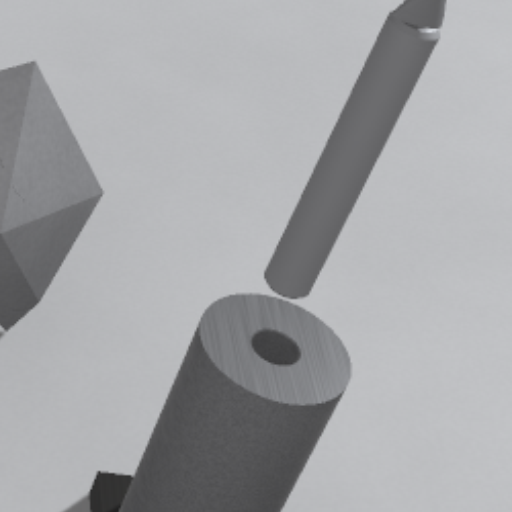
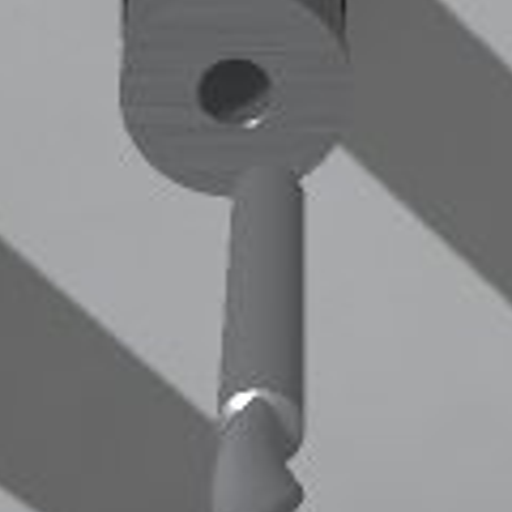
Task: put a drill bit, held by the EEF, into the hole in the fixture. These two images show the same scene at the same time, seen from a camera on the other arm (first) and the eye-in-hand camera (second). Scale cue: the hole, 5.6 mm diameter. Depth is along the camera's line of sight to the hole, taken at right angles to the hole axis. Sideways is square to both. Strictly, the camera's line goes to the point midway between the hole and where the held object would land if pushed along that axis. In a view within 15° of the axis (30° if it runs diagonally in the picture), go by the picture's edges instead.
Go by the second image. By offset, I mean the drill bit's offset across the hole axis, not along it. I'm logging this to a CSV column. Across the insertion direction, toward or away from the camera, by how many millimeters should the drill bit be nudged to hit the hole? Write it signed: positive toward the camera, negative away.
3.2
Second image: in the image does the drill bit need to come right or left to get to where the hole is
left
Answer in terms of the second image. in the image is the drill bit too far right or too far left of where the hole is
too far right
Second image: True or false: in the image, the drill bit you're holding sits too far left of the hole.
False
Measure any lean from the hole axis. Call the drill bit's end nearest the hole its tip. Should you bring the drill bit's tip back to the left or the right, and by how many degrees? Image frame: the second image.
The left, 2°
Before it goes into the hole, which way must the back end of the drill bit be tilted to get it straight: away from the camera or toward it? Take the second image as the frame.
The back end must be tilted 2° away from the camera.
